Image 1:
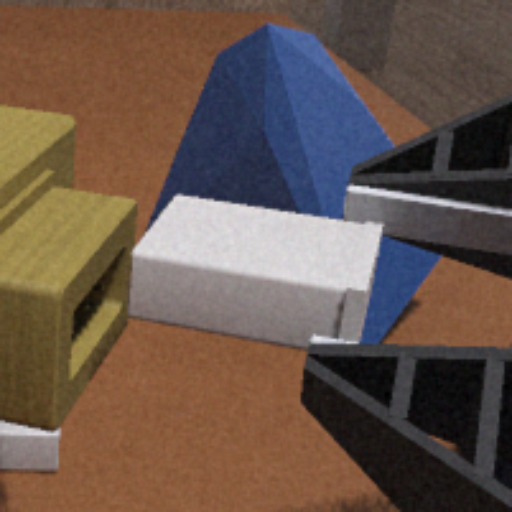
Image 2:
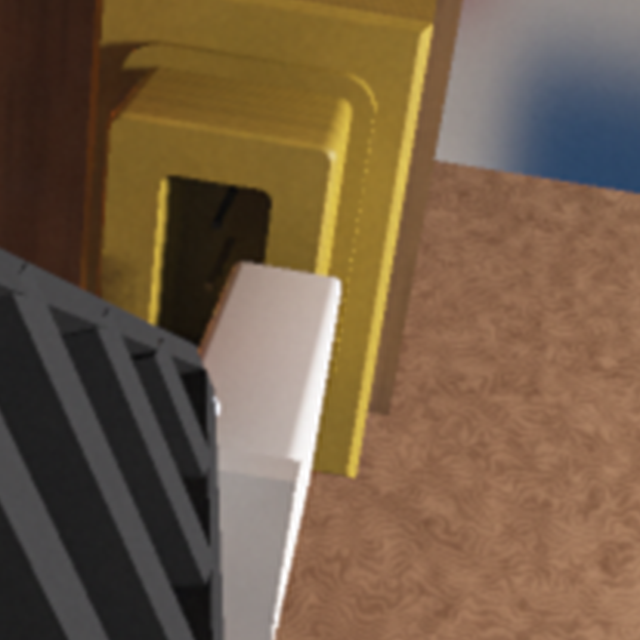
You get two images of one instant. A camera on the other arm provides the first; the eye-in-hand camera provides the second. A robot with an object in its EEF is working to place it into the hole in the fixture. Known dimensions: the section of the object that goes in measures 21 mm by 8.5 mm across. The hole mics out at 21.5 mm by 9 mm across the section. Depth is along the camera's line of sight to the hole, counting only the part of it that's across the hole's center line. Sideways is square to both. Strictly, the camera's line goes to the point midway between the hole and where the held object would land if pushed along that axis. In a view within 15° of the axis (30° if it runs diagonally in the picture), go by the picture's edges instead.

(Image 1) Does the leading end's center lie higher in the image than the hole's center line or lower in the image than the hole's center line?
Higher
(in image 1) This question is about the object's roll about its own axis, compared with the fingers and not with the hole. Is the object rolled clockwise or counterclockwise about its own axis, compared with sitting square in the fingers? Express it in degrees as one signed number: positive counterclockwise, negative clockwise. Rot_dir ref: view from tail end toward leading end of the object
-24
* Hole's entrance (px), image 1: [99, 309]
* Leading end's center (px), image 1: [152, 253]
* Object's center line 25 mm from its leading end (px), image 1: [364, 289]
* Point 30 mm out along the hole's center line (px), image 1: [351, 355]
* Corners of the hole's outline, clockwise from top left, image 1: [126, 243], [122, 307], [69, 382], [73, 311]
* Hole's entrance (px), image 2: [205, 296]
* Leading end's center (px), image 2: [271, 379]
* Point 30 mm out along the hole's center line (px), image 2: [95, 548]
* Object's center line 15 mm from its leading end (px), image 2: [235, 502]
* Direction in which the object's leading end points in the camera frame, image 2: [0.00, -0.38, 0.92]
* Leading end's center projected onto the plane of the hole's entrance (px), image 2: [282, 345]
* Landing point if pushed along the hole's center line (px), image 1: [111, 246]
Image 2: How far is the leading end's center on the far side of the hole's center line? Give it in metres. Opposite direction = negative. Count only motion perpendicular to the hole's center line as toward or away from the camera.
0.0022
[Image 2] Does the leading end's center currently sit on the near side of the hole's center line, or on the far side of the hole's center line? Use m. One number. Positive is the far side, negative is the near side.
0.0022
